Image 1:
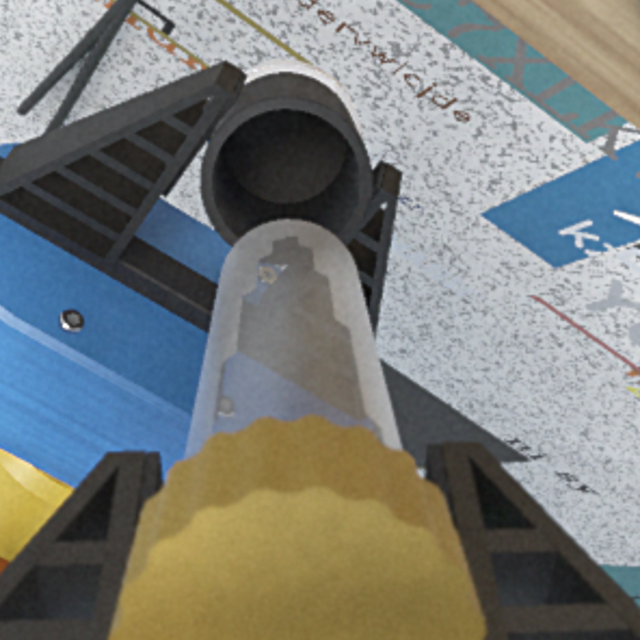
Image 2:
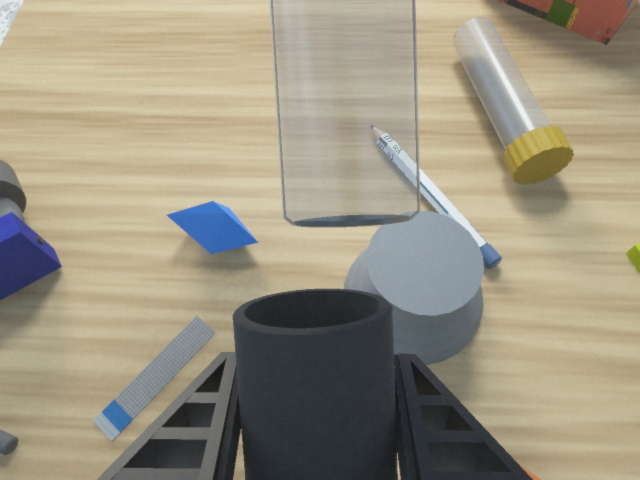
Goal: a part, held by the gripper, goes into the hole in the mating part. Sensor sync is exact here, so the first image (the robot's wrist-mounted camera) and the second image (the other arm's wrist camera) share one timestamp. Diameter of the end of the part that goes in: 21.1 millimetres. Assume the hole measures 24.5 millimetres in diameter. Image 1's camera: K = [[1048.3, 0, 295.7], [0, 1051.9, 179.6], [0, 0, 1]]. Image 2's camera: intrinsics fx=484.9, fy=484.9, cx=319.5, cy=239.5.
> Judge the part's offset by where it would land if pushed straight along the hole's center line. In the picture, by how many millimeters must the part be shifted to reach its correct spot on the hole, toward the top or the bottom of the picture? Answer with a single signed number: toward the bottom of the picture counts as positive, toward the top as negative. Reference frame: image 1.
-12.5 mm
